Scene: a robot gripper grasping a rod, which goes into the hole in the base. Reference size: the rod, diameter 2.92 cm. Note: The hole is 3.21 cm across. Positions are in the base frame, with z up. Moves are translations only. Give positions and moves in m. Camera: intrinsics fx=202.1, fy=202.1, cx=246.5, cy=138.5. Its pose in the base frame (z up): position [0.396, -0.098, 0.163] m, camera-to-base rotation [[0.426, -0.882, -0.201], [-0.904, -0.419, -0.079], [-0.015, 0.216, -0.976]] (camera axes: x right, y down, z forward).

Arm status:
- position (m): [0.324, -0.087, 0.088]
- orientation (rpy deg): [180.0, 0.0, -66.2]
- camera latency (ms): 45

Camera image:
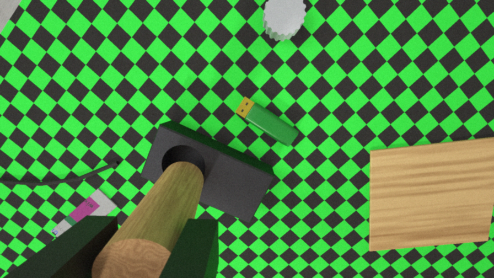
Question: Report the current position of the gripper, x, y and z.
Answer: [0.324, -0.087, 0.088]
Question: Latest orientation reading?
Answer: [180.0, 0.0, -66.2]
